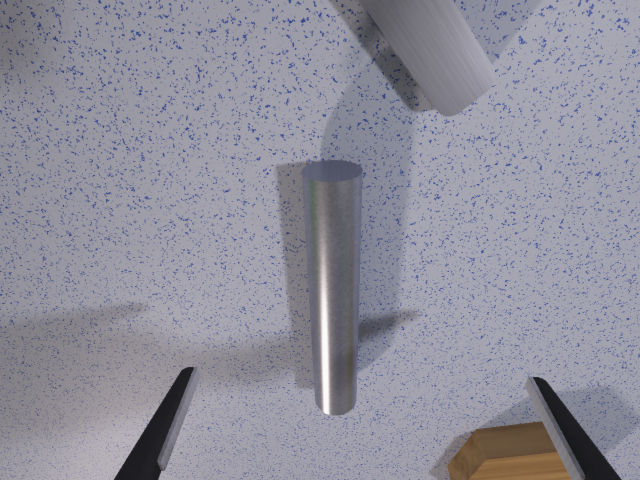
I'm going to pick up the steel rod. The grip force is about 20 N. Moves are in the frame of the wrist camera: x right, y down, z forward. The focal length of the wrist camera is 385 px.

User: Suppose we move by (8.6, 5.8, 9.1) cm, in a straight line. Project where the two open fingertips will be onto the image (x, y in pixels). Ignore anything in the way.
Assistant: (399, 417) and (591, 424)

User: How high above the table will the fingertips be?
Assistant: -0.6 cm

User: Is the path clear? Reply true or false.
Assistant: false
